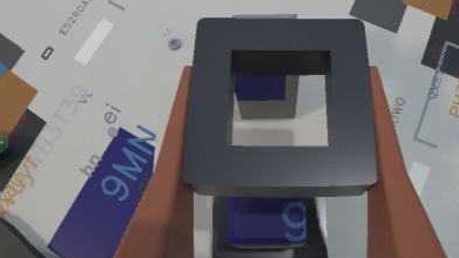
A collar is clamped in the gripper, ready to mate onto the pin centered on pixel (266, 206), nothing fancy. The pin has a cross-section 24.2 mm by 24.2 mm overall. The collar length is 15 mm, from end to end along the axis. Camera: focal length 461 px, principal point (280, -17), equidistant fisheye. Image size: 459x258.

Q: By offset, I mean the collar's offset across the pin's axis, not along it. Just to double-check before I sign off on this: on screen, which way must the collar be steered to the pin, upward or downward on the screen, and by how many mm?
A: Downward, 21.4 mm
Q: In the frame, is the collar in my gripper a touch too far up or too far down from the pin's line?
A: up
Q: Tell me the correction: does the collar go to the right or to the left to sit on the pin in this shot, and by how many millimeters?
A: To the left, 4.3 millimeters
